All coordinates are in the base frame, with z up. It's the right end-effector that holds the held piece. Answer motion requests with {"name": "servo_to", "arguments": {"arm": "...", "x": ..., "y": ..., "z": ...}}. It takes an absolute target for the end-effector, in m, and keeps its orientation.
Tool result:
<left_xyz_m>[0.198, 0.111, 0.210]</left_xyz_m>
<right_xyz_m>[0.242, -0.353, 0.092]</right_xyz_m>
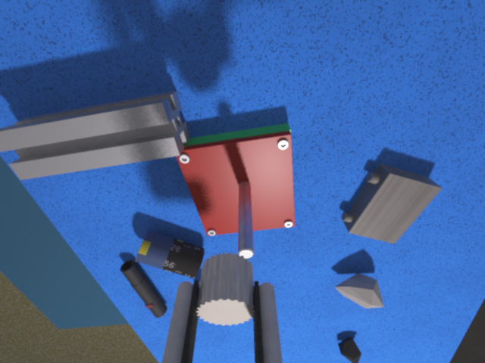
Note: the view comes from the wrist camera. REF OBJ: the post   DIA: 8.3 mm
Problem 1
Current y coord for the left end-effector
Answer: 0.111 m
